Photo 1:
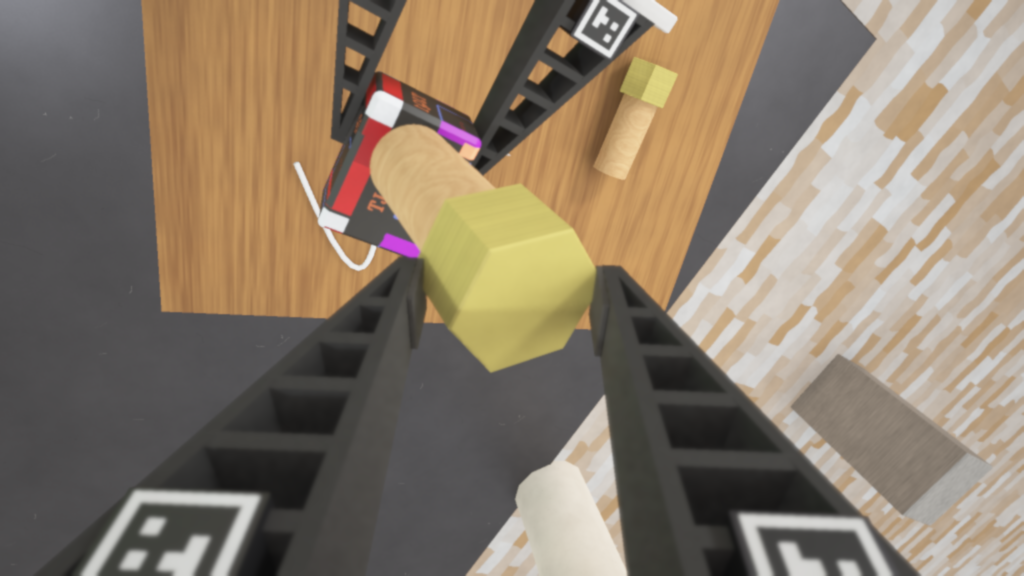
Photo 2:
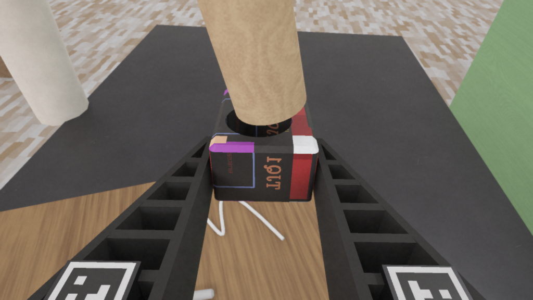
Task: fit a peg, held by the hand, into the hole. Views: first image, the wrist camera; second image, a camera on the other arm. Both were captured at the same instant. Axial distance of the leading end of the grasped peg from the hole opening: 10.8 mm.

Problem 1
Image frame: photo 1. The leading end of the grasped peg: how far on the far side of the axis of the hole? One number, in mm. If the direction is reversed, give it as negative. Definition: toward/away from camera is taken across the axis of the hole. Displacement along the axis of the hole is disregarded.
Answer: -7.7
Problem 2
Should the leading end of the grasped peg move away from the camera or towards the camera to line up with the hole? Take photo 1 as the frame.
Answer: Away
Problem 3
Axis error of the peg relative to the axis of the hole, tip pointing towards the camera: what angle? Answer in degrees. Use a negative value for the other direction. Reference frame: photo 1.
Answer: 1
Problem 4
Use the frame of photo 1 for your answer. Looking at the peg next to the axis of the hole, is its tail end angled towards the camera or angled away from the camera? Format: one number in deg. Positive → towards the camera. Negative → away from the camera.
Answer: -1
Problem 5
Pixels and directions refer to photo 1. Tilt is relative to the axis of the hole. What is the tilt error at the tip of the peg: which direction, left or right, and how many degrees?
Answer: Left, 15°
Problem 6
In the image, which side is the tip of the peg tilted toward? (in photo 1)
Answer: Left
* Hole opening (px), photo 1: (412,173)
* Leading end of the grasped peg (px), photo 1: (410,165)
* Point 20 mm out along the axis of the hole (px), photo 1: (416,199)
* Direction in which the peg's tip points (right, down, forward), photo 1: [-0.45, -0.53, 0.72]
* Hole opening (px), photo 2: (259,119)
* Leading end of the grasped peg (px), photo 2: (270,102)
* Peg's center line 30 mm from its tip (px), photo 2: (250,19)
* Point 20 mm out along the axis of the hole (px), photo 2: (259,71)
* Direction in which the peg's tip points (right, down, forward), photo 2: [0.21, 0.72, 0.66]
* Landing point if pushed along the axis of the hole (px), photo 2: (269,127)
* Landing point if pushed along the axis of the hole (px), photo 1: (408,152)
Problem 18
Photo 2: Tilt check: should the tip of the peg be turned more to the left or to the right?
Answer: left
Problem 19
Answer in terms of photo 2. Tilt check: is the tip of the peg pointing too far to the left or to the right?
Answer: right
